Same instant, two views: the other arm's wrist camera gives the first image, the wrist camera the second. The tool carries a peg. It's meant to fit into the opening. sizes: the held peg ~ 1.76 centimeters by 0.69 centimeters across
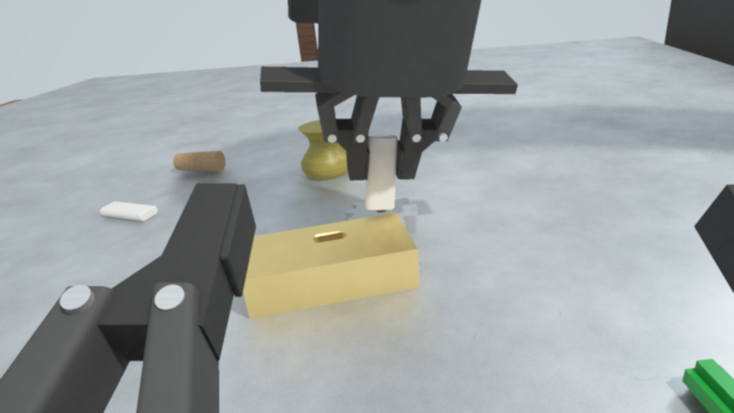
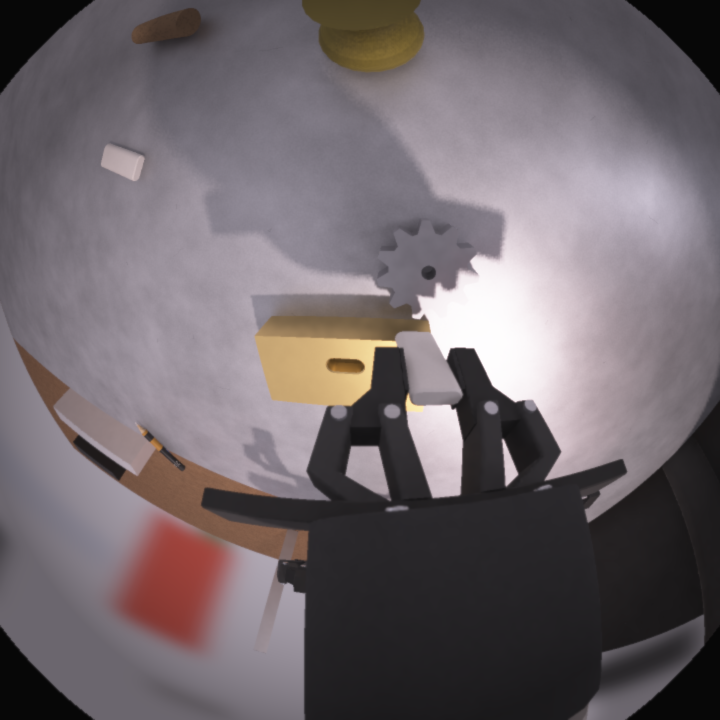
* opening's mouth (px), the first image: x=329, y=236
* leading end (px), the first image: x=379, y=208
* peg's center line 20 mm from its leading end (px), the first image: x=380, y=176
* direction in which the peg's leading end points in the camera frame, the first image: [-0.03, 0.94, 0.33]
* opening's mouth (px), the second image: x=345, y=366
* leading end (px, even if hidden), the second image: x=414, y=337
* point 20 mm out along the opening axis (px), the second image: x=337, y=392
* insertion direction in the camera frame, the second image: [0.13, -0.57, 0.81]
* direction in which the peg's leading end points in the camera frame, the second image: [0.00, -0.50, 0.86]
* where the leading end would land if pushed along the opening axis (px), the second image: x=414, y=335
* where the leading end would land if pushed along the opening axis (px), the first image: x=380, y=212

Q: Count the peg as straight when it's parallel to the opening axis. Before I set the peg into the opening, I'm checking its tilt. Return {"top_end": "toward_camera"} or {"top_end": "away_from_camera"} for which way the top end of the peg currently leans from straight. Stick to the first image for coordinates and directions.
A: {"top_end": "away_from_camera"}

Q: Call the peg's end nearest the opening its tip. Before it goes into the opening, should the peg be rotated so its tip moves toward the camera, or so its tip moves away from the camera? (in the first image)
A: It should be rotated so its tip moves away from the camera.

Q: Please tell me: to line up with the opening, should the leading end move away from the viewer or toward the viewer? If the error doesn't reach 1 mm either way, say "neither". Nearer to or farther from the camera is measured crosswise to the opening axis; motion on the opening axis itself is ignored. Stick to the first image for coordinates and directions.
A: toward

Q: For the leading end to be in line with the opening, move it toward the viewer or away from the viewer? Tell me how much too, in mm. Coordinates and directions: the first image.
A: 23 mm toward

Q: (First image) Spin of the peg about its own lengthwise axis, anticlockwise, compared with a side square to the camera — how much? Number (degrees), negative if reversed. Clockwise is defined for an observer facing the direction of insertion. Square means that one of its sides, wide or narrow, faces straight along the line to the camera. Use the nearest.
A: 11

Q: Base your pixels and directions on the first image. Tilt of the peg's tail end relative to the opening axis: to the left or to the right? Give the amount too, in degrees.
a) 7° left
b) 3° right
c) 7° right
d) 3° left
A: c

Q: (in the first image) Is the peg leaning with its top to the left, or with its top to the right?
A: Top to the right

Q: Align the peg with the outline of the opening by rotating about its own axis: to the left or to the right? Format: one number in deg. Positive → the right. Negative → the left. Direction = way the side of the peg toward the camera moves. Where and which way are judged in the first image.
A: 1

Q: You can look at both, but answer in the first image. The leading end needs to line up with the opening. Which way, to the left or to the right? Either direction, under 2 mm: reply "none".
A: left

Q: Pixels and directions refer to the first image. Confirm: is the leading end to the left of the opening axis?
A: no

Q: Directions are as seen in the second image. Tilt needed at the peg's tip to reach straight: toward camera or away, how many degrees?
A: Toward, 5°
